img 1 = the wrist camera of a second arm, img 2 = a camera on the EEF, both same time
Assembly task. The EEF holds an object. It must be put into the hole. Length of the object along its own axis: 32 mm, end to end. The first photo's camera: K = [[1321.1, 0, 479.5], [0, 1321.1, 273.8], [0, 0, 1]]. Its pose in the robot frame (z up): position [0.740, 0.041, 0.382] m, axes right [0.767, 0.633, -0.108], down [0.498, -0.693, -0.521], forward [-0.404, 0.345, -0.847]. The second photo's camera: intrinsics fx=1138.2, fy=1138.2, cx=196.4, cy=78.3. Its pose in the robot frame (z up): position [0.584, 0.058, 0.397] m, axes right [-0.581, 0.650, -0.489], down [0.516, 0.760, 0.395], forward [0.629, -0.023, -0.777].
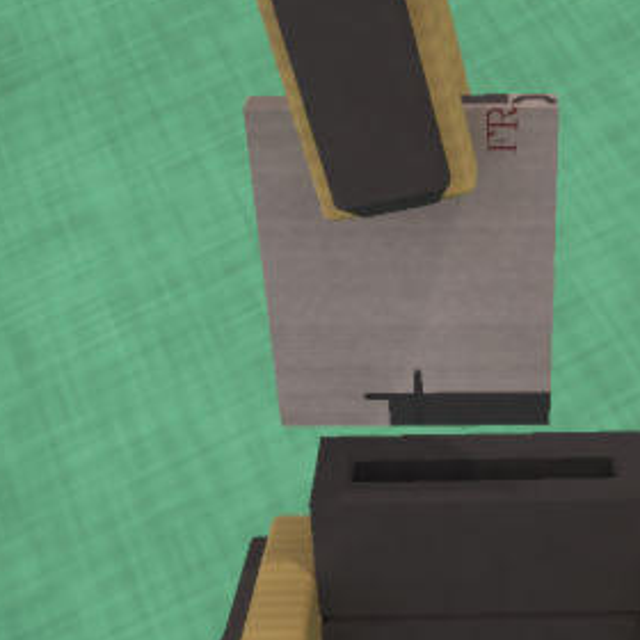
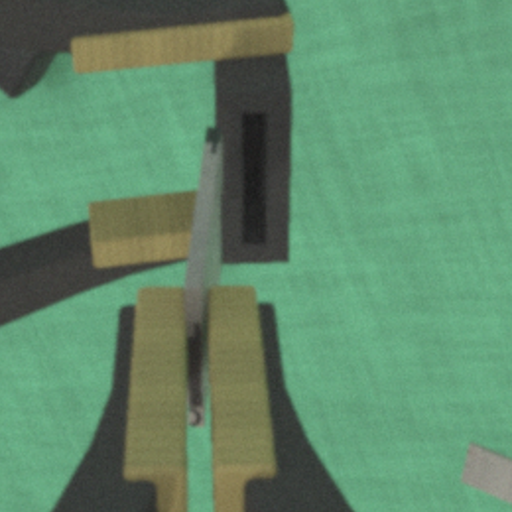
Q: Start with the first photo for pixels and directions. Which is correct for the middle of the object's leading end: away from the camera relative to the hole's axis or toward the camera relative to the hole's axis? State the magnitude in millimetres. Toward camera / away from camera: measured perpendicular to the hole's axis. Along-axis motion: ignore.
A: Toward, 6 mm

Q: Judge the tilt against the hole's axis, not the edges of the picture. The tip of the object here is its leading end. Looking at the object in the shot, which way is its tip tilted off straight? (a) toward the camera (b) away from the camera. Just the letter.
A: b

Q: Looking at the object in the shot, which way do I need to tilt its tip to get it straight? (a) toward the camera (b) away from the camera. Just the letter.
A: a

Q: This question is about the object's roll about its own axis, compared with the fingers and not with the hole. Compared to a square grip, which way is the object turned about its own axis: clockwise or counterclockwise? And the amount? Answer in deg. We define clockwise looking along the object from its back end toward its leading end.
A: 0°

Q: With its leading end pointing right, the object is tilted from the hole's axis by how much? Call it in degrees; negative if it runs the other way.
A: 0

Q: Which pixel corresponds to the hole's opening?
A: [483, 466]

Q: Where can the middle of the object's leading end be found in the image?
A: [416, 419]

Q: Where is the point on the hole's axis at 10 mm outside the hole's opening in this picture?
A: [482, 379]

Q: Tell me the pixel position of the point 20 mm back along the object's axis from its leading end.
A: [407, 232]

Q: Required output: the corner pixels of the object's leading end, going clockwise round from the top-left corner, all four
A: [284, 412], [548, 411], [549, 426], [281, 428]

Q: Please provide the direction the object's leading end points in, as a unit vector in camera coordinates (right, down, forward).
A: [0.01, 0.83, 0.56]

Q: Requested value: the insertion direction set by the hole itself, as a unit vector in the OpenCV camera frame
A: [0.01, 0.88, 0.47]

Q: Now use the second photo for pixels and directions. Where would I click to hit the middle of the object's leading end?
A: [215, 193]

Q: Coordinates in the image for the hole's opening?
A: [254, 183]

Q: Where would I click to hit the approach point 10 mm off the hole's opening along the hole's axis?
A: [258, 225]

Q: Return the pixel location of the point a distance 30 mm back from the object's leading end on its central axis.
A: [196, 348]

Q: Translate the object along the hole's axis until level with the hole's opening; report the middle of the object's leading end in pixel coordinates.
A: [213, 152]

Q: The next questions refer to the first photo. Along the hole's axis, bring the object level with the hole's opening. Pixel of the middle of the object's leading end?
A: [420, 507]
